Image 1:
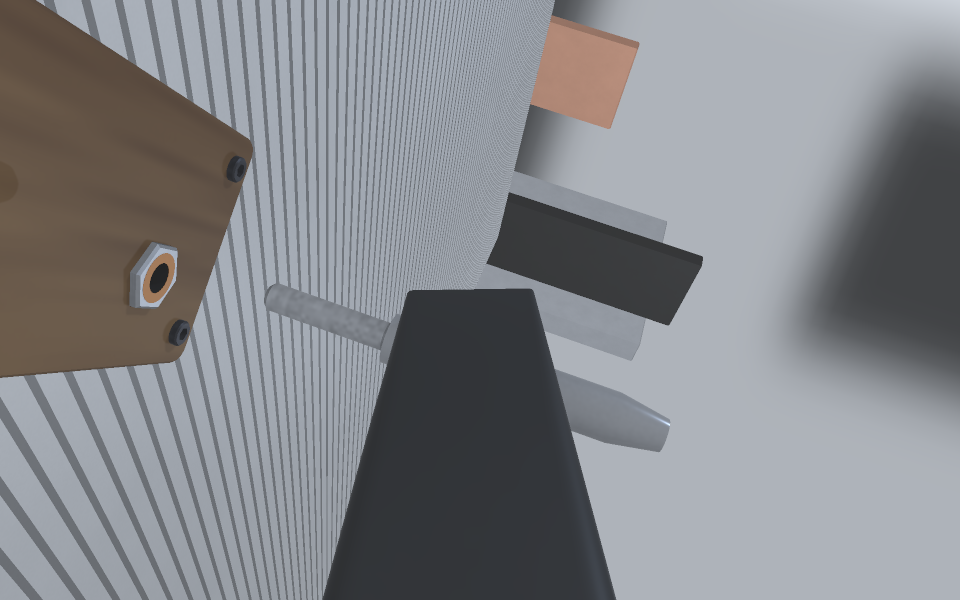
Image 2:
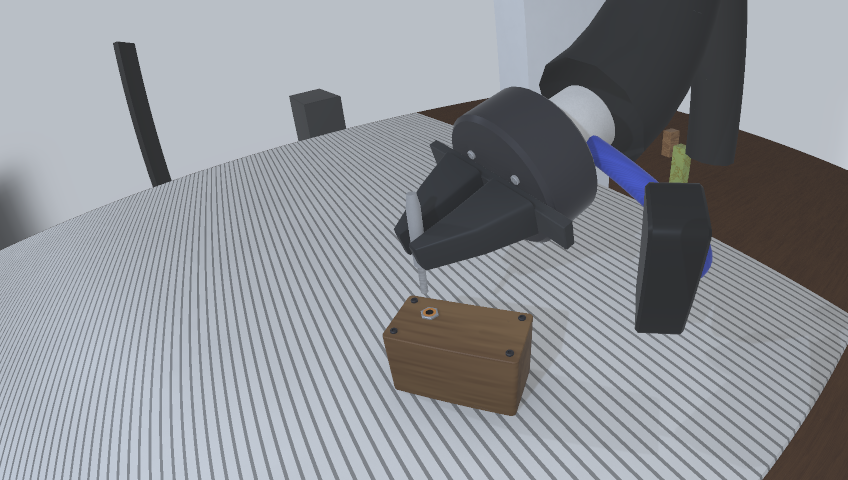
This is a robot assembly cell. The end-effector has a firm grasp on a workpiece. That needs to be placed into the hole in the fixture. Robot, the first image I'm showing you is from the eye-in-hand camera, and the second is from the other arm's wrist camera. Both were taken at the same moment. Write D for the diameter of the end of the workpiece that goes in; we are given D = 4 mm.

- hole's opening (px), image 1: [159, 278]
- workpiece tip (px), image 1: [268, 295]
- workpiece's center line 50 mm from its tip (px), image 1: [613, 417]
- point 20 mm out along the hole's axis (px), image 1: [289, 324]
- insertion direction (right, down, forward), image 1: [-0.94, -0.33, 0.09]
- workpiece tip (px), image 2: [424, 292]
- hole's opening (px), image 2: [429, 312]
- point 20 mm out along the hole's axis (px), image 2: [425, 282]
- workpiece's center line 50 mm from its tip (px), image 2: [413, 206]
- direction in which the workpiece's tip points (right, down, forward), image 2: [0.11, 0.86, 0.50]
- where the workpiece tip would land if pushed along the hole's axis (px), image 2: [427, 315]
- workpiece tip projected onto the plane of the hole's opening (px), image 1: [165, 258]

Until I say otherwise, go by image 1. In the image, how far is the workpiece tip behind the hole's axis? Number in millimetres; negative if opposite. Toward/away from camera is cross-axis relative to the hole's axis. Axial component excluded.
-0.5

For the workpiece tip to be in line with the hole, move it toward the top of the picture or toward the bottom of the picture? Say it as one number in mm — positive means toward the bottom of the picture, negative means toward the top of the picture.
2.9

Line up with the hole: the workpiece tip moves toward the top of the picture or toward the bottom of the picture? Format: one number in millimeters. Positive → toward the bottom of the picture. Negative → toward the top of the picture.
2.9

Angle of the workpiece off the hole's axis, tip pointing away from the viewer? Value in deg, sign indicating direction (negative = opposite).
0
